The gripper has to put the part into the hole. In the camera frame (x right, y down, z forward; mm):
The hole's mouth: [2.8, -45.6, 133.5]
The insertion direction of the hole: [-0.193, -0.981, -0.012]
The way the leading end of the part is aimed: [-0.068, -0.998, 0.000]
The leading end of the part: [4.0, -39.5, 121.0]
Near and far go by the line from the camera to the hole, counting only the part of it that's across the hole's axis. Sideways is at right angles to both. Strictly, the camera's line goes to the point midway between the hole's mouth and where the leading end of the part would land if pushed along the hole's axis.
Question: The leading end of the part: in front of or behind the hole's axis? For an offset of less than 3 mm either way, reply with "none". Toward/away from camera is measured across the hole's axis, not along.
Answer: in front

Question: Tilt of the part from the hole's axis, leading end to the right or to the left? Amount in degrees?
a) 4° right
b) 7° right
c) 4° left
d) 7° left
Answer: b

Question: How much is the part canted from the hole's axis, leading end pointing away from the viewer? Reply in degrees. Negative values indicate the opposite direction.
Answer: 1
